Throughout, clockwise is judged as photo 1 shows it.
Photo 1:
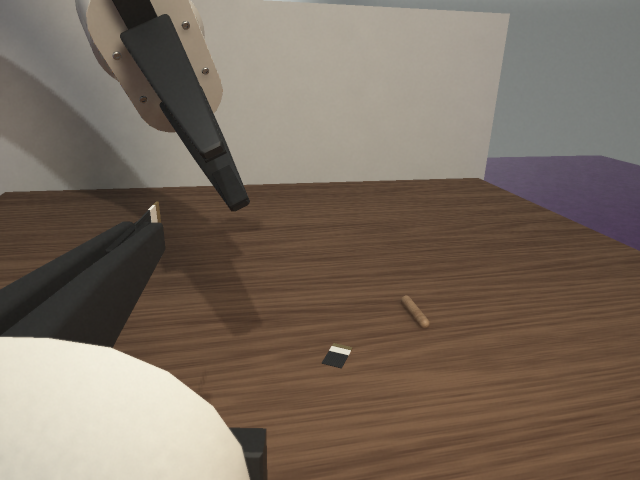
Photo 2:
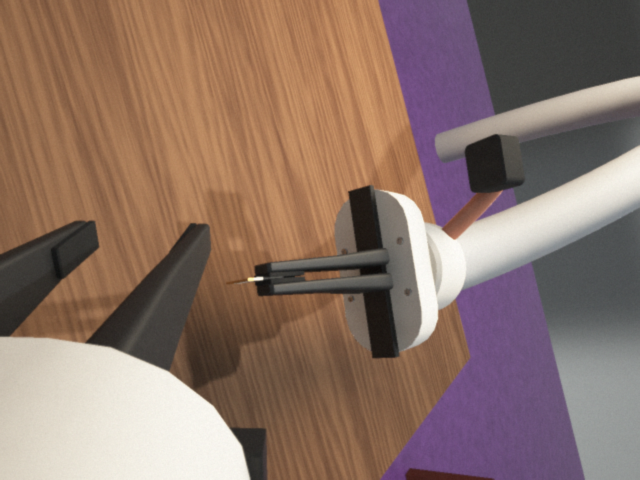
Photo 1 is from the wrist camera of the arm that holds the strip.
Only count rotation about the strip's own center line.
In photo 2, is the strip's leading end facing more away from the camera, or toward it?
toward
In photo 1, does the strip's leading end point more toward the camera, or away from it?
away
